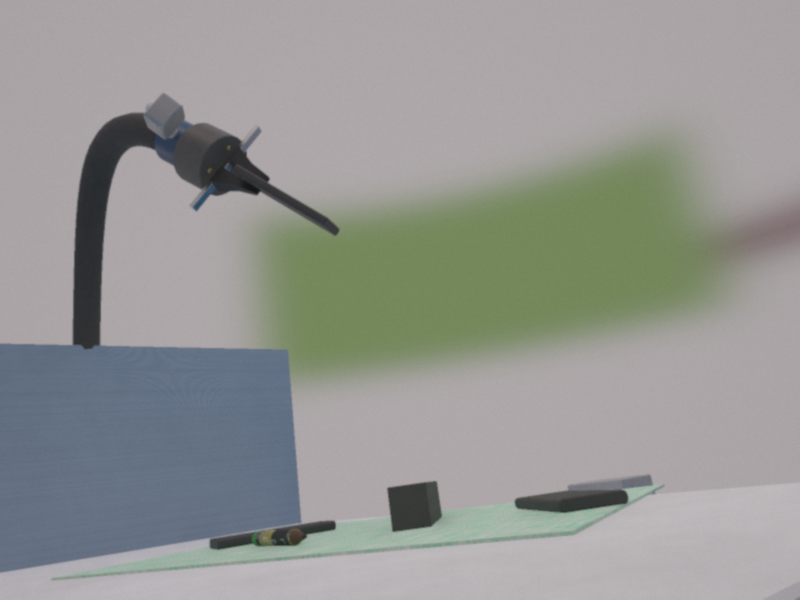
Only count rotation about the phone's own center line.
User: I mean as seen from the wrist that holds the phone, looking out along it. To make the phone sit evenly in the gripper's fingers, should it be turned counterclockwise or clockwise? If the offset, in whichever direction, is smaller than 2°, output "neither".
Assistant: Counterclockwise
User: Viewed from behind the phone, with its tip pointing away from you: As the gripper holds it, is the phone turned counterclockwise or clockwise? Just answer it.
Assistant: Clockwise
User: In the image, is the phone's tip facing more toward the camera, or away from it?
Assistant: Toward
